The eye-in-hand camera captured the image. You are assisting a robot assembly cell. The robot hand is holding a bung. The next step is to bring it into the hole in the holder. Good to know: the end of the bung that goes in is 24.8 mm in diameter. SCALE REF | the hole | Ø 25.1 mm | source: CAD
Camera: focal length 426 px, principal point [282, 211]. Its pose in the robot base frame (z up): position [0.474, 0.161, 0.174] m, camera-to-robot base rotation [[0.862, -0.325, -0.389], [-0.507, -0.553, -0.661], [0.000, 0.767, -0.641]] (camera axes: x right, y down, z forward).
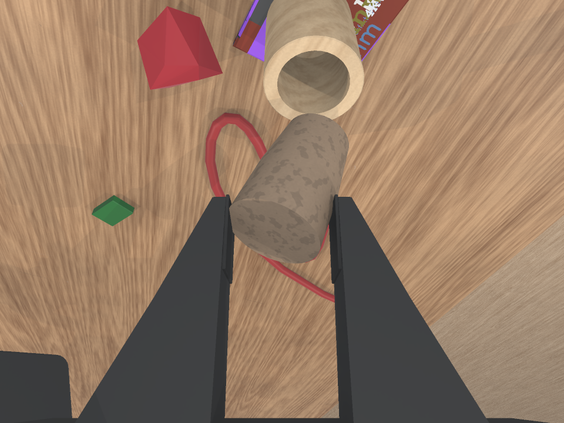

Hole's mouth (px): [313, 84]
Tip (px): [317, 140]
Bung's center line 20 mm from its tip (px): [295, 184]
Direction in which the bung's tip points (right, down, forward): [0.35, -0.73, 0.58]
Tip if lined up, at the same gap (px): [317, 130]
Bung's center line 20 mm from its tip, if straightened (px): [320, 186]
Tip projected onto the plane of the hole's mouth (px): [313, 94]

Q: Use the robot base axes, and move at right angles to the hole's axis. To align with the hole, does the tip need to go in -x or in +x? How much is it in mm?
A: 2 mm +x

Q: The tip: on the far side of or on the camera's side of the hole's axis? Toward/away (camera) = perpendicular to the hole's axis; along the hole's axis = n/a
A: Far side

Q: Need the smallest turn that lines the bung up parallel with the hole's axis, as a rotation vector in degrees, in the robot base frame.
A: [9, 19, 0]

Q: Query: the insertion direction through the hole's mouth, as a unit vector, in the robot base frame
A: [0.00, 0.00, -1.00]

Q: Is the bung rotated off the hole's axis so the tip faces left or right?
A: Right

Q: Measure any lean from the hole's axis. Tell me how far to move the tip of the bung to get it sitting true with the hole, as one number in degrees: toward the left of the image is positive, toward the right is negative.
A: 20.7°
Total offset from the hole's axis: 4 mm
